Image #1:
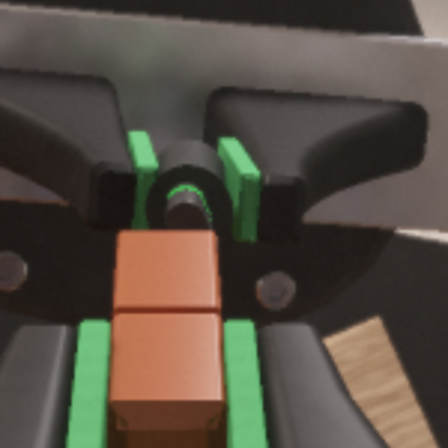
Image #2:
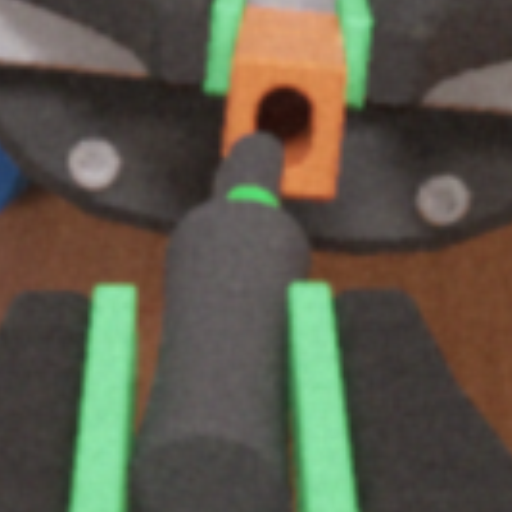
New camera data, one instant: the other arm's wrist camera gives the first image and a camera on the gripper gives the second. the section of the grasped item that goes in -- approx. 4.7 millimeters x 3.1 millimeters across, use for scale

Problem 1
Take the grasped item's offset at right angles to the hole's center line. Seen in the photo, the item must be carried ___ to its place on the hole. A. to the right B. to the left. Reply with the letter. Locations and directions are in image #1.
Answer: B
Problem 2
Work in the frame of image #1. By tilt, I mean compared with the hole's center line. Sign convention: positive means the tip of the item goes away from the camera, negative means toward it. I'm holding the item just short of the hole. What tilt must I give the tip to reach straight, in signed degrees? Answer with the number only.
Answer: 16
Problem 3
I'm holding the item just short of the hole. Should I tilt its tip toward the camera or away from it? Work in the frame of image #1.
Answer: Away from the camera.
